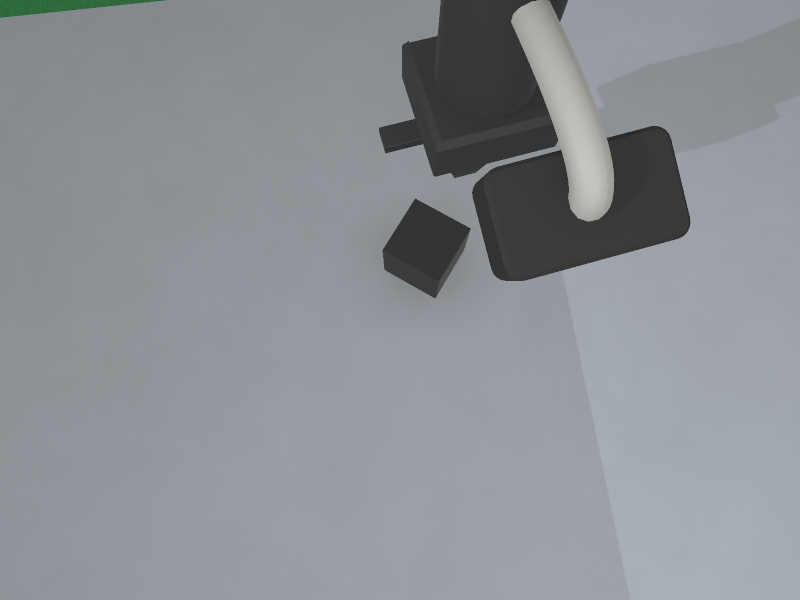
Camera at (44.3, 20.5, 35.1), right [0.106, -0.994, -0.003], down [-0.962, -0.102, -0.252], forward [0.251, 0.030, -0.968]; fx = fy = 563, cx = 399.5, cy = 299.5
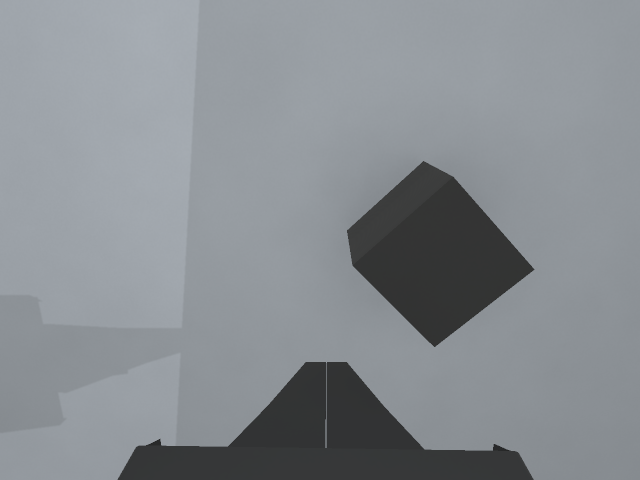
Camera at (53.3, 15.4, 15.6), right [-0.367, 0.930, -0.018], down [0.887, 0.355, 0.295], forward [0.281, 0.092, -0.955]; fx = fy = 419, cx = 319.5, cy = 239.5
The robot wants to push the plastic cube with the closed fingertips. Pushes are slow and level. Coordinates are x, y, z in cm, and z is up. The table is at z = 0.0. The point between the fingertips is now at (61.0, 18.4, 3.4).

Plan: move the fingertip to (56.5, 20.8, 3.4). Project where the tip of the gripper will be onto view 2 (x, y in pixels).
(452, 276)

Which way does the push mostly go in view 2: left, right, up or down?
right

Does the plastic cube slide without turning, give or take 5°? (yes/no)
no

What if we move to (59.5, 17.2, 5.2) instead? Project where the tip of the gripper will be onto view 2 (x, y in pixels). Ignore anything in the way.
(308, 348)

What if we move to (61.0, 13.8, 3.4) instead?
(194, 320)
